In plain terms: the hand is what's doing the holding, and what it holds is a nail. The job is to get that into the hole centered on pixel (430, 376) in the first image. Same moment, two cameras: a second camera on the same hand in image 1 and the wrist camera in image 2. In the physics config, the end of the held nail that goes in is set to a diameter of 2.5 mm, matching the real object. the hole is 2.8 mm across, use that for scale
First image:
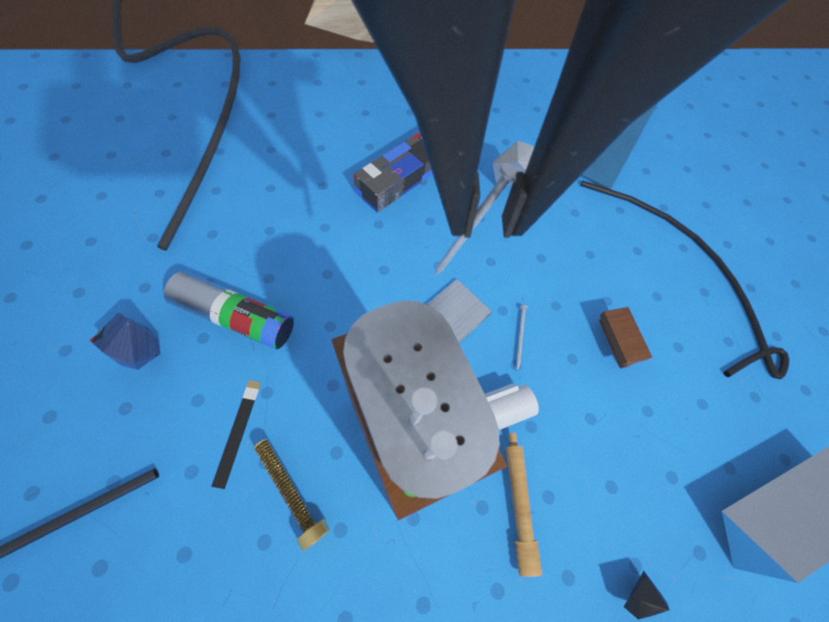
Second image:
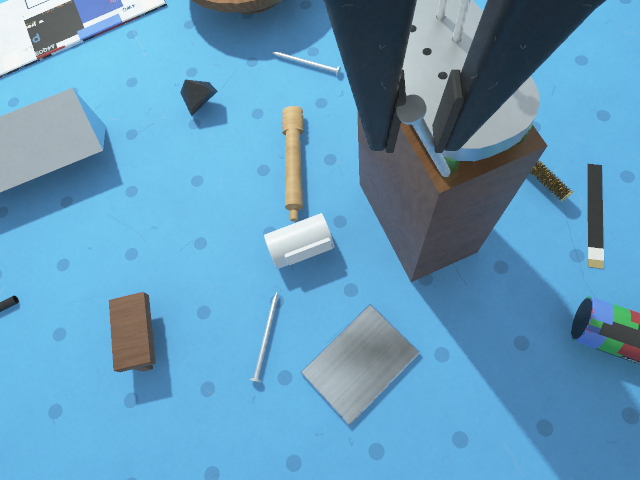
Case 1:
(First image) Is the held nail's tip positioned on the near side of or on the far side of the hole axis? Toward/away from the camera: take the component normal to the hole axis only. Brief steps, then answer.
The first image: bottom at (434, 274), hole at (430, 376)
The second image: bottom at (447, 176), hole at (442, 75)
Let g be the gap along the axis, d the offset away from the first image's camera, and s the offset to the right in the first image
s ≈ -8.6 mm
In the first image it looks 29.7 mm out along the axis: 0.28 g + 0.95 d + 0.13 s = 29.7
In the second image it looks -24.1 mm out along the axis: 0.63 g - 0.77 d + 0.04 s = -24.1
Solving: g = 1.4 mm, d = 32.0 mm
So: far side
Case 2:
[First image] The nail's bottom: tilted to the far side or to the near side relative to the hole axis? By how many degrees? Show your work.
Bottom at (434, 274)
30 mm back along its center line: (483, 208)
If it were straight, that would be at (450, 215)
The difference has a component of 22.0 px to the far side
At about 3.08 px/mm, that's 22.0 / 3.08 = 7.1 mm
Its top leans asin(7.1 / 30) = 14° that way, so its bottom points to the near side
So: 14° to the near side
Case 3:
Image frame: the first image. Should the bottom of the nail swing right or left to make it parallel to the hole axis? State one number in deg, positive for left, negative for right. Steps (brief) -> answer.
Bottom at (434, 274)
30 mm back along its center line: (483, 208)
If it were straight, that would be at (450, 215)
The difference has a component of 29.4 px right
At about 3.89 px/mm, that's 29.4 / 3.89 = 7.6 mm
Its top leans asin(7.6 / 30) = 15° that way, so its bottom points left
So: -15
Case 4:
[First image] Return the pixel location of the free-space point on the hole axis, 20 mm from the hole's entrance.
(440, 355)
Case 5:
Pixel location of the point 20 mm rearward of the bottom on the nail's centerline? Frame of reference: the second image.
(433, 150)
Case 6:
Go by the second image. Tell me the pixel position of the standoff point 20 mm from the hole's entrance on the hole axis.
(454, 22)
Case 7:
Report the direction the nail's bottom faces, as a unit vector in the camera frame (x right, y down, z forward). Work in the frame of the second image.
[0.39, 0.17, 0.91]
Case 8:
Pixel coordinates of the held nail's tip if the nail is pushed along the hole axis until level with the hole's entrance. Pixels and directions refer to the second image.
(446, 179)
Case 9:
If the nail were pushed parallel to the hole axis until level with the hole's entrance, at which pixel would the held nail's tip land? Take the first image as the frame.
(434, 276)
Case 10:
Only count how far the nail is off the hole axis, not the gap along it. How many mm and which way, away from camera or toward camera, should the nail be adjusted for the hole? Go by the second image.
32.0 mm away from the camera.
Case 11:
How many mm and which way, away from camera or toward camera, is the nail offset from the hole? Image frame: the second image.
32.0 mm toward the camera.
